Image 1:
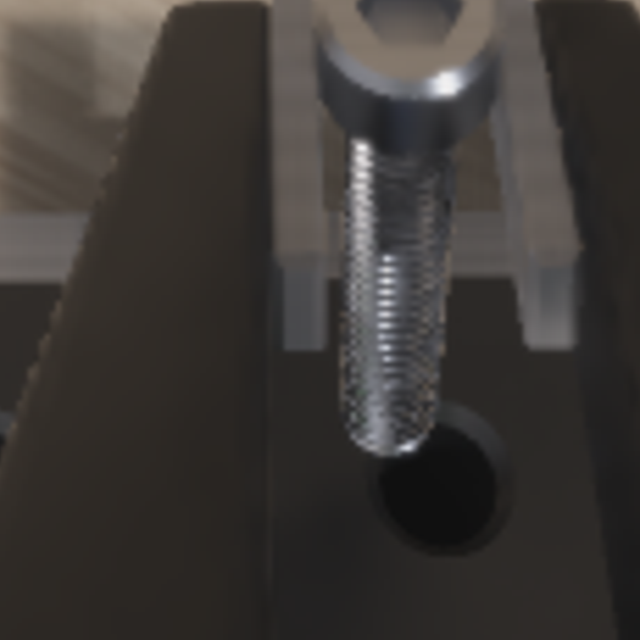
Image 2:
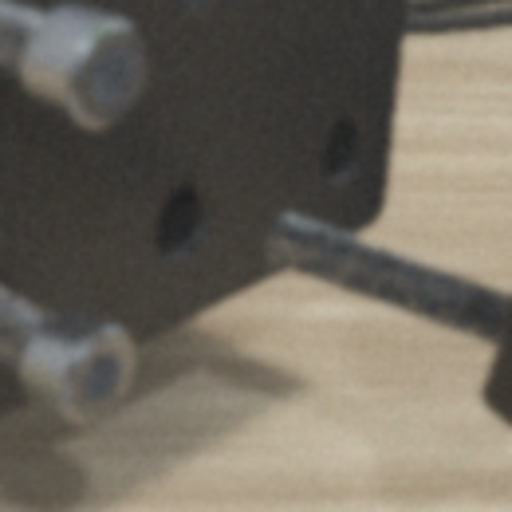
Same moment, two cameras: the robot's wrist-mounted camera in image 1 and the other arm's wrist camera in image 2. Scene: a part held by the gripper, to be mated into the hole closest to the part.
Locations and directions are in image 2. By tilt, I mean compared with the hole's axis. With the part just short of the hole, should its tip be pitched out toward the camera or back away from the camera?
Back away from the camera
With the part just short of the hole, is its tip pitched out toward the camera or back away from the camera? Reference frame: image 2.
Out toward the camera
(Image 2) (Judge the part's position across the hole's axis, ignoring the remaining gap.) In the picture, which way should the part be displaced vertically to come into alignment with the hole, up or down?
Down
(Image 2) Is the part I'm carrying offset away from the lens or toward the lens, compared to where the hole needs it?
It's offset away from the lens.
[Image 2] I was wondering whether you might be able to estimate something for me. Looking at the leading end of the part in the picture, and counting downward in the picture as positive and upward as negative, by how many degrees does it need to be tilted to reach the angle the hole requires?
-3°
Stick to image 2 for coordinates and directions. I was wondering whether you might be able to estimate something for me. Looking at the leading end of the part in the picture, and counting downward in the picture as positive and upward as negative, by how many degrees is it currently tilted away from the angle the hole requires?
+3°
